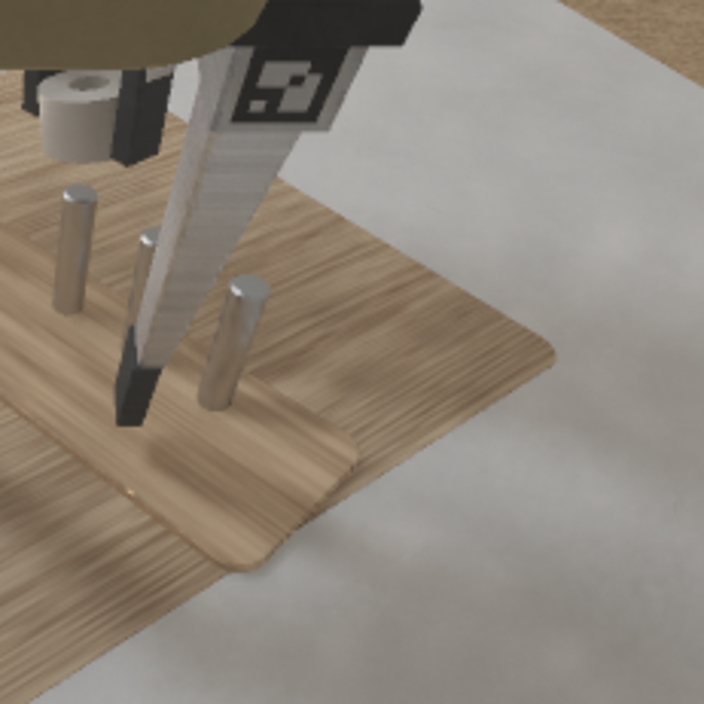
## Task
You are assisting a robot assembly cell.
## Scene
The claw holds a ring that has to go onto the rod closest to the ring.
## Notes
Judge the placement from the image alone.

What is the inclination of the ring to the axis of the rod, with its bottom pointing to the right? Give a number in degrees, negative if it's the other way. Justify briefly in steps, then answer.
Bottom at (91, 144)
10 mm back along its center line: (89, 107)
If it were straight, that would be at (95, 108)
The difference has a component of 6.1 px to the left
At about 3.77 px/mm, that's 6.1 / 3.77 = 1.6 mm
Its top leans asin(1.6 / 10) = 9° that way, so its bottom points to the right
=> 9

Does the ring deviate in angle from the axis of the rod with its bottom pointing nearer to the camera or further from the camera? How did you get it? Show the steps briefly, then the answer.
Bottom at (91, 144)
10 mm back along its center line: (89, 107)
If it were straight, that would be at (95, 108)
The difference has a component of 1.5 px further from the camera
At about 1.7 px/mm, that's 1.5 / 1.7 = 0.9 mm
Its top leans asin(0.9 / 10) = 5° that way, so its bottom points nearer to the camera
=> Nearer

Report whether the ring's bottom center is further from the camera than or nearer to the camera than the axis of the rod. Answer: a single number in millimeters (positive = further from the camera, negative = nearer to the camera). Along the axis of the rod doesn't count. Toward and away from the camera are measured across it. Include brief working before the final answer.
Bottom at (91, 144), rod at (80, 191)
Gap along the axis ≈ 14.1 mm
Pushed straight on, it lands at (85, 190)
Its miss has a component of 2.4 px further from the camera
Scale that way ≈ 1.83 px/mm
Offset = 2.4 / 1.83 = 1.3 mm
=> 1.3

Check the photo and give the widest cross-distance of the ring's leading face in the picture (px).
98

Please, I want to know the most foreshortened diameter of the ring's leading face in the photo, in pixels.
38

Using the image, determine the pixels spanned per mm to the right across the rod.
3.5

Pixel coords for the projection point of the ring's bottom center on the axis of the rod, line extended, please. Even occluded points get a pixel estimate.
(86, 145)
